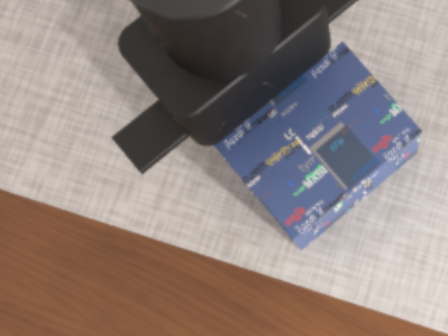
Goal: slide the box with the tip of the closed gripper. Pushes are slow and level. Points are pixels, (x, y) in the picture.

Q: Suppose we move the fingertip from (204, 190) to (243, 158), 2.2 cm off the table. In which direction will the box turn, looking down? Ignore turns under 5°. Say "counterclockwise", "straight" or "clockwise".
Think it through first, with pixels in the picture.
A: In the picture, it goes mostly right.
The center of mass is at (321, 149).
The push's line passes above the center of mass.
Pushing right, above the center of mass, turns it clockwise.
Answer: clockwise
